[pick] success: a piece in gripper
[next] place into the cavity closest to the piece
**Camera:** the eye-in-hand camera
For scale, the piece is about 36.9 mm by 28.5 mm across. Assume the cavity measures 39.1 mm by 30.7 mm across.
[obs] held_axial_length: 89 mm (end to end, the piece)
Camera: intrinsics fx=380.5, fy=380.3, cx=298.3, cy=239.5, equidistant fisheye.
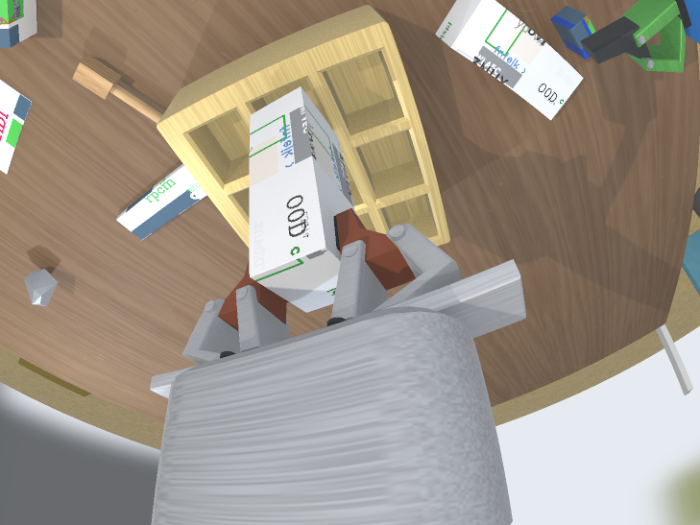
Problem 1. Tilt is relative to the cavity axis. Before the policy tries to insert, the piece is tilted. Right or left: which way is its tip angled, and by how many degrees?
Left, 5.1 degrees
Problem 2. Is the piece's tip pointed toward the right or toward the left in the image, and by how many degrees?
Toward the left, 5.1°
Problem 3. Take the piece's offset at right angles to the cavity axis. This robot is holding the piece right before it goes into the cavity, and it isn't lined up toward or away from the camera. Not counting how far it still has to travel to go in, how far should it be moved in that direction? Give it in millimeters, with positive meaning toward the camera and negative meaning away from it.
-2 mm
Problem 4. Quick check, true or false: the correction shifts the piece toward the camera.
False
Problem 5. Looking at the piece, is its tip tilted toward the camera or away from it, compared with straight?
toward
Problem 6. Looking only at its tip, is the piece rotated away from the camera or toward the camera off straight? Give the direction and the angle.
Toward the camera, 9.7°
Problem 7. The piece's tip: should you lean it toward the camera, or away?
away
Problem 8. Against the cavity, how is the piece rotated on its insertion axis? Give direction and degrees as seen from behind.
Anticlockwise 7.1°
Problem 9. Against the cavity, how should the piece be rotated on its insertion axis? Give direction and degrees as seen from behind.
Clockwise 7.1°
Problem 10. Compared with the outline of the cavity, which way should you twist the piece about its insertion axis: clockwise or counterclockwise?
Twist it clockwise.
